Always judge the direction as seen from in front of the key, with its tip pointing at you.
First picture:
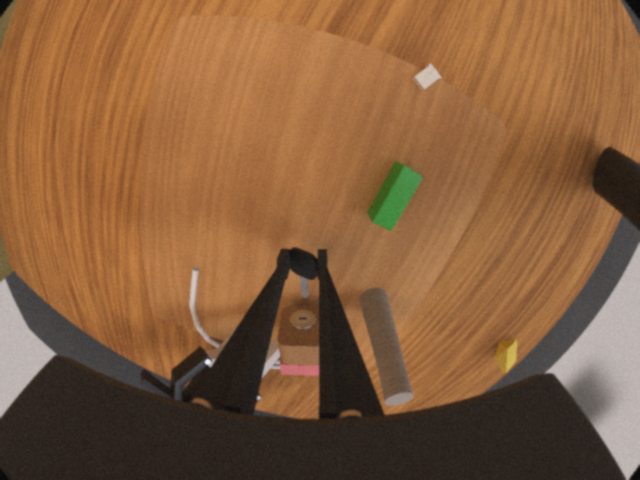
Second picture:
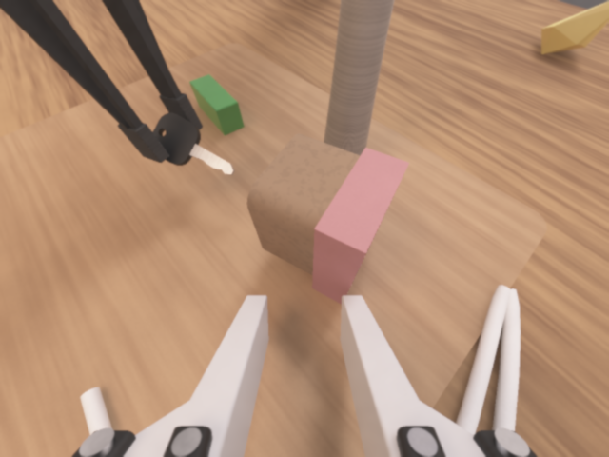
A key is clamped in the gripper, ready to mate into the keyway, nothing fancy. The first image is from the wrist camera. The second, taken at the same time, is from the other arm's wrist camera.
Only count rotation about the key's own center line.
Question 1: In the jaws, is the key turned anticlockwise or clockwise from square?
anticlockwise
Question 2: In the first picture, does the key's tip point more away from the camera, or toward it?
away
